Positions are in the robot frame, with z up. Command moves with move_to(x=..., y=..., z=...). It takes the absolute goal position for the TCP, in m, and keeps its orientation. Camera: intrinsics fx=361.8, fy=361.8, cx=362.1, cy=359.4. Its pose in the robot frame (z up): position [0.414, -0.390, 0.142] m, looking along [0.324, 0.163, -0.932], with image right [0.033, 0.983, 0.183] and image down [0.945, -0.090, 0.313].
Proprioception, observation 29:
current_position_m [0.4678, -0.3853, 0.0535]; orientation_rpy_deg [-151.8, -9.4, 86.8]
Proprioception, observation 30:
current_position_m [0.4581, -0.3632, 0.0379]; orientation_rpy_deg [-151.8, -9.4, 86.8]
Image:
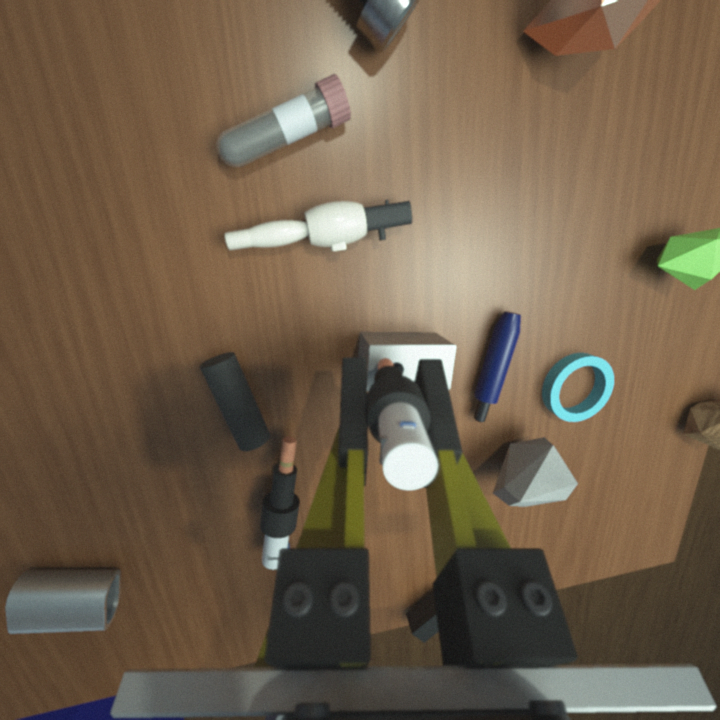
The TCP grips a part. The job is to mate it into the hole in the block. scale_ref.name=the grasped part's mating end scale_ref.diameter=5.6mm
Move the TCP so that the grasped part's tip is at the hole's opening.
move_to(x=0.4607, y=-0.3590, z=0.0373)
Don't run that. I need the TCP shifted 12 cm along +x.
move_to(x=0.5781, y=-0.3632, z=0.0379)
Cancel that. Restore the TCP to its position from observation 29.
move_to(x=0.4678, y=-0.3853, z=0.0535)
